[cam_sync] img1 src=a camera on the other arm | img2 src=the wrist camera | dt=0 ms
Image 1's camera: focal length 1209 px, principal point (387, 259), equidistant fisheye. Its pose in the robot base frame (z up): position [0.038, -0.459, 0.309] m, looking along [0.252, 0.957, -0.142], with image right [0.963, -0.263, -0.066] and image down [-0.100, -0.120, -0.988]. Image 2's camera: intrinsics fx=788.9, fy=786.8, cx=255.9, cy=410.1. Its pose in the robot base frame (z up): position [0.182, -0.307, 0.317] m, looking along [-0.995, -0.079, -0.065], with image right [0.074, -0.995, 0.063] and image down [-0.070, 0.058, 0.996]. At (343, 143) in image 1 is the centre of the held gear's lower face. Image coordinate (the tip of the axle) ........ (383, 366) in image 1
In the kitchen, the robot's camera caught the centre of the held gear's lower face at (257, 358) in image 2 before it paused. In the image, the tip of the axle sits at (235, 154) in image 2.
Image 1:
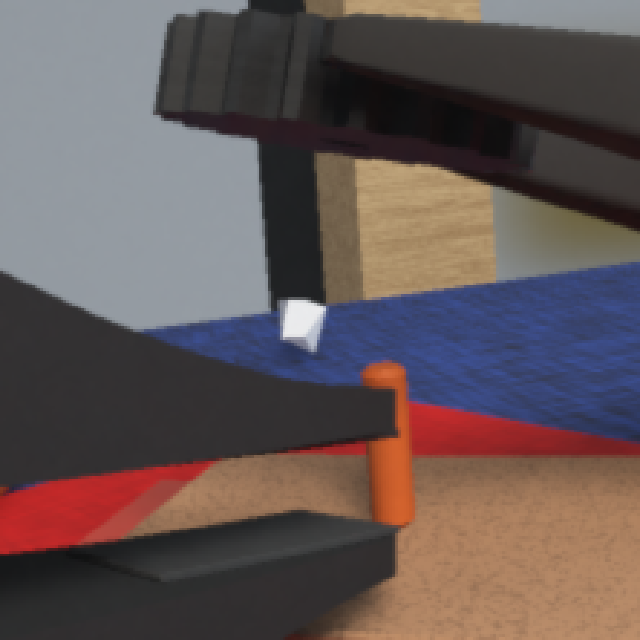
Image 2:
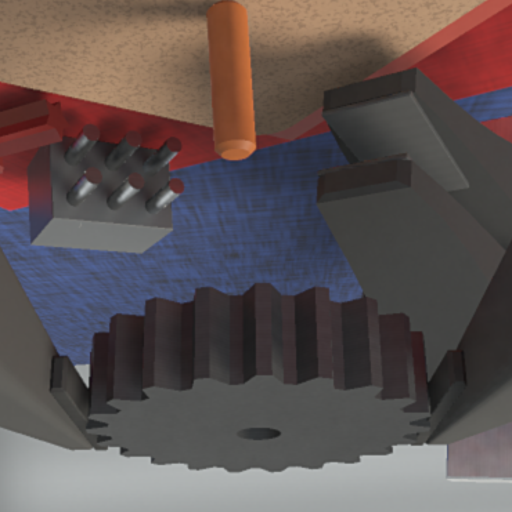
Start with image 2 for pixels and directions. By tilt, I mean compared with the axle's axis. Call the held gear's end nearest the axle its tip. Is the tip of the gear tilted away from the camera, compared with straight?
Yes
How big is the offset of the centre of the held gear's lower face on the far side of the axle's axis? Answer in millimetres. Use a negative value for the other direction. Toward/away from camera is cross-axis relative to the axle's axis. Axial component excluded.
3.5
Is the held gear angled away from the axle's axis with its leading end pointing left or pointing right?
right
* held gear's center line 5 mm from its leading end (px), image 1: (349, 103)
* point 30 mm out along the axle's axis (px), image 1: (367, 128)
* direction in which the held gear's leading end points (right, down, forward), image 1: [-0.15, 0.99, 0.01]
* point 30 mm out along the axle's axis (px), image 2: (249, 366)
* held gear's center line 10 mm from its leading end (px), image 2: (258, 425)
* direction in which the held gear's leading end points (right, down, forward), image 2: [-0.01, -0.95, 0.30]
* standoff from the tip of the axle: 28.5 mm
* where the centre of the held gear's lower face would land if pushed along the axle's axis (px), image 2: (245, 163)
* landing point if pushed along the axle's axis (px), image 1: (359, 371)
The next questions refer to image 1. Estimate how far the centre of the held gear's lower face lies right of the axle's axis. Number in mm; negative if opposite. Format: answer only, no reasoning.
-3.0
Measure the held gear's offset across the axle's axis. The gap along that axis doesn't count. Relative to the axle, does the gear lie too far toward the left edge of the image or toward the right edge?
It lies too far toward the left edge.
